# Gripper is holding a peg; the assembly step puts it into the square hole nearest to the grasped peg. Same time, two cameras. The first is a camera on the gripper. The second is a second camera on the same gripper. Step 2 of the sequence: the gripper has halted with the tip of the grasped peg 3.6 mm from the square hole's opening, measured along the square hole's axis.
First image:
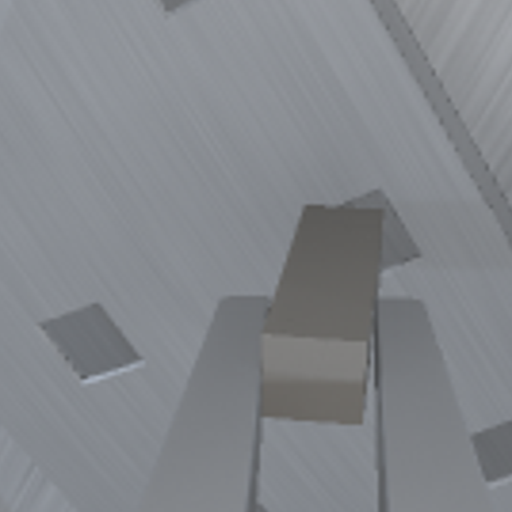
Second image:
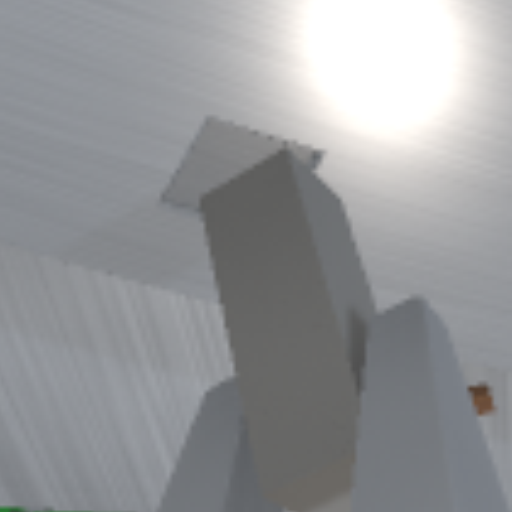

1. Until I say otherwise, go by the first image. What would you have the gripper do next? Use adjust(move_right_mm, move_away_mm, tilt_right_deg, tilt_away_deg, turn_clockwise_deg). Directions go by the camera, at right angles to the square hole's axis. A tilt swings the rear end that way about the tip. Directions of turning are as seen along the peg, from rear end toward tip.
adjust(3.0, 2.0, 1, 7, -30)
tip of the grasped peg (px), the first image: (342, 242)
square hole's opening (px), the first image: (360, 242)
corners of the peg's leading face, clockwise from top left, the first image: (304, 204), (384, 209), (380, 279), (302, 273)
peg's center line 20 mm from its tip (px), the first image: (330, 298)
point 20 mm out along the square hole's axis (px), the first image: (353, 311)
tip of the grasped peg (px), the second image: (271, 199)
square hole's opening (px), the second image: (239, 181)
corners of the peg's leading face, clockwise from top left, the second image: (198, 197), (286, 146), (341, 199), (256, 247)
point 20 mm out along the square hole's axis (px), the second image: (254, 291)
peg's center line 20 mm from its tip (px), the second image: (303, 322)
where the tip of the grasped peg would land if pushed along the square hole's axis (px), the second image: (268, 180)
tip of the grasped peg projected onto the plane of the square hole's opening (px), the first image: (344, 231)
